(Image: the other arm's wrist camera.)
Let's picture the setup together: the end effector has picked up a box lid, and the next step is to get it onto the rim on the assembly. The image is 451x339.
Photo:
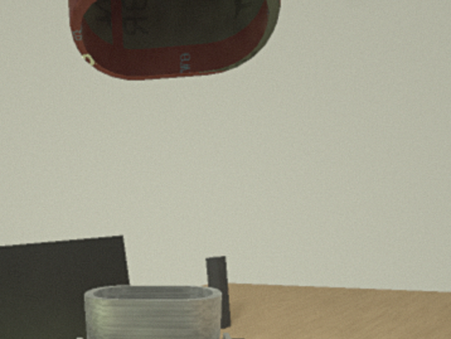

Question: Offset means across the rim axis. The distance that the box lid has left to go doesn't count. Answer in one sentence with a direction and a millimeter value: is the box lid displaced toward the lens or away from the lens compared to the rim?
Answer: It is displaced 9.3 mm toward the lens.

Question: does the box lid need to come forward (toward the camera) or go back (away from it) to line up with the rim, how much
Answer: back, 9.3 mm

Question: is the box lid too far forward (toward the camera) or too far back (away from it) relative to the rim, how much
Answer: too far forward, 9.3 mm

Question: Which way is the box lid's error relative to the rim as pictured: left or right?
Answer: Right

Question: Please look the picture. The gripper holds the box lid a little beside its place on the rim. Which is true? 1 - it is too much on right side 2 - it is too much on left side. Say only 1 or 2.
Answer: 1

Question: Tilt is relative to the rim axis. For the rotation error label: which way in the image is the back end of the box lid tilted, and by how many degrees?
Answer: Left, 2°

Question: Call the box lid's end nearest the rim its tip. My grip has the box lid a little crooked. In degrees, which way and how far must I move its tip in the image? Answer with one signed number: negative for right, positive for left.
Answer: 2°

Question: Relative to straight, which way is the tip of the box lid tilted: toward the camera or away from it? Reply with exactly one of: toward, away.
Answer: toward

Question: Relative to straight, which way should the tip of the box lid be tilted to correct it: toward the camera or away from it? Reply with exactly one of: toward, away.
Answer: away

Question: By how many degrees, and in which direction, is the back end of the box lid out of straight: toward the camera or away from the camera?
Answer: 5°, away from the camera
